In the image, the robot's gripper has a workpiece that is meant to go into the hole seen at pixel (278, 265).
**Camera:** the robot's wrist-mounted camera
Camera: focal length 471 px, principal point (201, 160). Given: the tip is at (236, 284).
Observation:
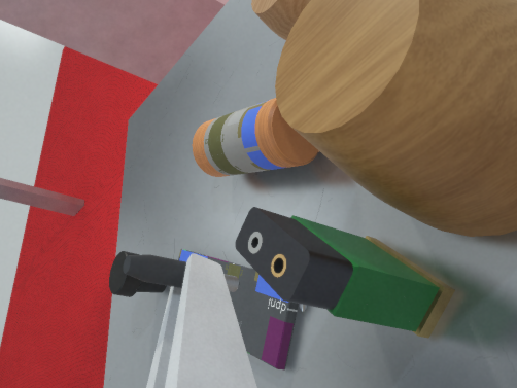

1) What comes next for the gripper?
Move the workpiece 9.9 mm up in the image and 2.6 mm away from the camera. Then slide it straight in.
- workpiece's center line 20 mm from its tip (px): (186, 275)
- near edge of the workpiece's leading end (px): (239, 285)
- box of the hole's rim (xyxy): [273, 257, 283, 273]
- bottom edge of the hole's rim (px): (277, 273)
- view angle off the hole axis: 50°
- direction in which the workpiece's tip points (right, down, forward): [0.85, 0.27, 0.46]
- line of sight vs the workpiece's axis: 55°
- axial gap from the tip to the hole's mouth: 19.3 mm
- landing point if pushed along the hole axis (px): (278, 293)
